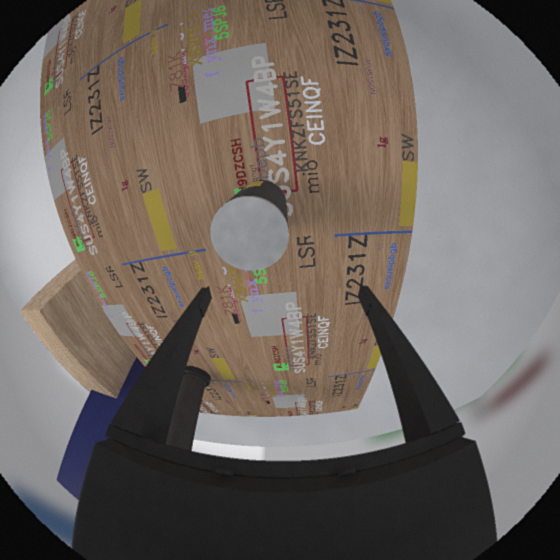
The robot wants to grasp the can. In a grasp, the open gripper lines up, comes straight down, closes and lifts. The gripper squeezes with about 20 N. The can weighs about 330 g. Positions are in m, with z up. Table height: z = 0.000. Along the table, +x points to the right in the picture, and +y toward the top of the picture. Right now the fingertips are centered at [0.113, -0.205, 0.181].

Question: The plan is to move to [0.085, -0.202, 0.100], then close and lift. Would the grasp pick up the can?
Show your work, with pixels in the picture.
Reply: Open fingertips: [206, 238] and [303, 235]
Their height above the table: 0.100 m
Way in: clear.
The fingers overlap it by 0.022 m from their tips.
Width at the pads: 0.064 m
Once gripped, the pads press on it about 10° from head-on.
Weight: about 330 g
Center of mass: [256, 215], 0.009 m horizontally from the middle of where it's gripped
The pads can hold that.
Answer: Yes.
